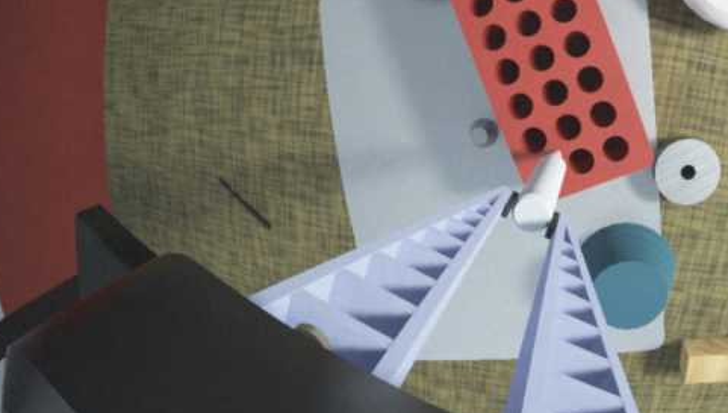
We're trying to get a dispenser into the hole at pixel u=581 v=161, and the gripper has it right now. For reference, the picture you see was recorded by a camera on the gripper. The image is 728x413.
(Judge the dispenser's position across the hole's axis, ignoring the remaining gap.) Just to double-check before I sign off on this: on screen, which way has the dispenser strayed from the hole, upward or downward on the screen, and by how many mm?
Upward, 5.8 mm
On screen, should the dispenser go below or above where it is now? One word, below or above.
below
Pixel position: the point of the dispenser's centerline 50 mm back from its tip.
(550, 170)
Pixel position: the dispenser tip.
(558, 152)
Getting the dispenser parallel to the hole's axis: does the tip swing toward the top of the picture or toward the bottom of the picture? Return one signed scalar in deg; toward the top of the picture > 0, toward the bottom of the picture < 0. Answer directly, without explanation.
1
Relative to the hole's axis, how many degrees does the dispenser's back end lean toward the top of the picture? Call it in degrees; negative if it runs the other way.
1
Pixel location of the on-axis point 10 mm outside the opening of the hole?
(580, 165)
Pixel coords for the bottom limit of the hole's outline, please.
(581, 174)
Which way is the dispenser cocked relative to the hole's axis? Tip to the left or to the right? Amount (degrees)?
right, 1°
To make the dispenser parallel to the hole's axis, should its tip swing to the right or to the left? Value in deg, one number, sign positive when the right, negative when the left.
-1
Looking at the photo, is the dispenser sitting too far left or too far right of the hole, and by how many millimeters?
Too far left, 13.2 mm
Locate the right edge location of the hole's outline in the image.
(594, 161)
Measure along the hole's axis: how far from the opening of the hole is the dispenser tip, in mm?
Unclear from nearly end-on: about 0 to 13 mm. A look from the side would help.
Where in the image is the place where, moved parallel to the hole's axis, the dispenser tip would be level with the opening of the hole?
(558, 151)
